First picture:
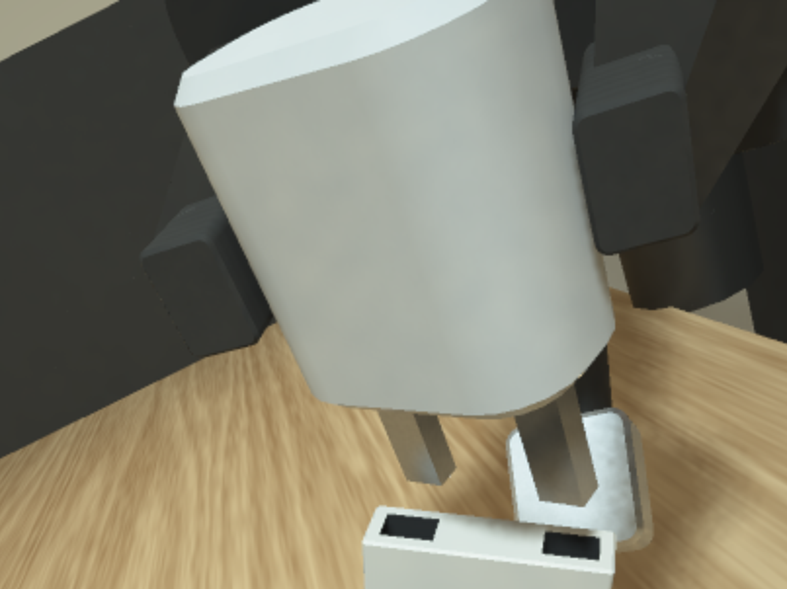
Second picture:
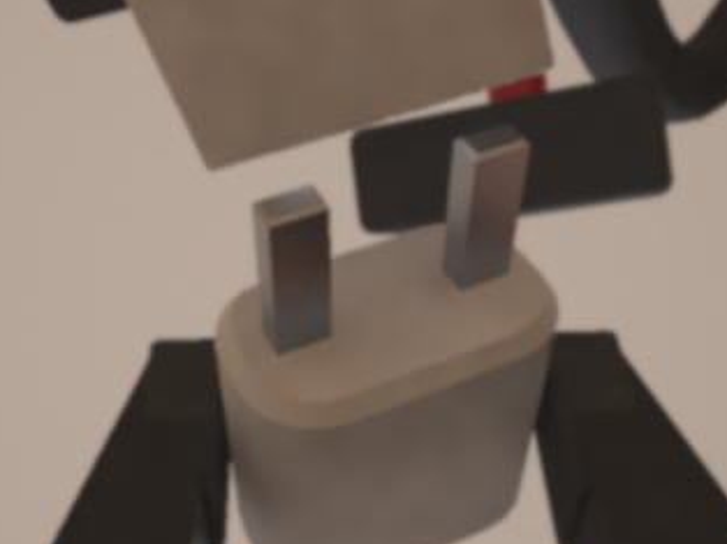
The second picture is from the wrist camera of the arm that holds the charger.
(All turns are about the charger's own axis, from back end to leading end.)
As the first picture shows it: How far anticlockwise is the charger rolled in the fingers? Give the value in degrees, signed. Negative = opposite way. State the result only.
-24.3

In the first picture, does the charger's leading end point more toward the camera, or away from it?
Away

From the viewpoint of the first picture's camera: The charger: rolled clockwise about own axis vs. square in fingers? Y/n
Yes
